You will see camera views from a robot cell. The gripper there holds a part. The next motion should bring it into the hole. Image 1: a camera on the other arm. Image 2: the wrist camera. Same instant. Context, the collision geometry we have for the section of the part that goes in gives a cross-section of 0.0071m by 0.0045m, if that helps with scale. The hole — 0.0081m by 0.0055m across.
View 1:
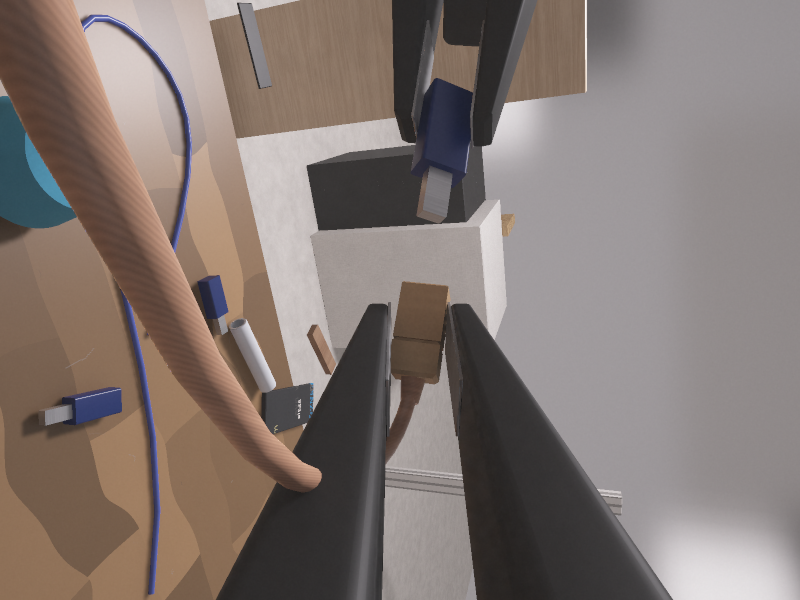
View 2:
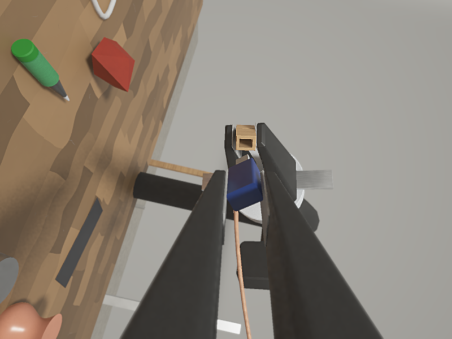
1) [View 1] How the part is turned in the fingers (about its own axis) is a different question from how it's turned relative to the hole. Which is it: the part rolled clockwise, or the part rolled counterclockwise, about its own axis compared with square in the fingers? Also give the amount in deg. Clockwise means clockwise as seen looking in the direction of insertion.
Counterclockwise, 29°
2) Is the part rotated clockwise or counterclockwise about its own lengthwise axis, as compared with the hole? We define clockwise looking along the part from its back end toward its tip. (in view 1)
Counterclockwise
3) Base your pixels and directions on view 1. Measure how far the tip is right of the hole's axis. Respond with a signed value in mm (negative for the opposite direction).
-1.9
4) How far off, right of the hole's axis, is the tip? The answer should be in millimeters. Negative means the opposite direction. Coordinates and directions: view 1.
-1.9
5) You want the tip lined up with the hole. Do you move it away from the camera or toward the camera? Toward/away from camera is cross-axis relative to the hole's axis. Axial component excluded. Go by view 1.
Away
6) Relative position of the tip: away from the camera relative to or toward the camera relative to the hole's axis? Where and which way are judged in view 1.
Toward
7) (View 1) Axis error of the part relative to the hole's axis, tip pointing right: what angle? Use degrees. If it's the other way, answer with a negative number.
0
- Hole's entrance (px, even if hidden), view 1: [427, 289]
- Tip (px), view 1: [431, 216]
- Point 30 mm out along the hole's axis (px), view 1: [442, 190]
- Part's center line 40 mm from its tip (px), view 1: [449, 98]
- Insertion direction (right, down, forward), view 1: [-0.16, 0.93, -0.32]
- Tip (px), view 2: [243, 160]
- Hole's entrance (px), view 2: [245, 143]
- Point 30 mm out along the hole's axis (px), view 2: [247, 163]
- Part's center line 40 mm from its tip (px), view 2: [244, 196]
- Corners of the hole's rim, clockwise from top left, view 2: [239, 138], [252, 139], [252, 147], [238, 147]
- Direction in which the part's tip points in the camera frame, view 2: [0.05, -0.41, 0.91]
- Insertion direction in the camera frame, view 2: [0.04, -0.42, 0.91]
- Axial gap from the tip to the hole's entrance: 20.0 mm
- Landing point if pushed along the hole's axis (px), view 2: [243, 147]
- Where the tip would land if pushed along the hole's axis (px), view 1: [420, 285]
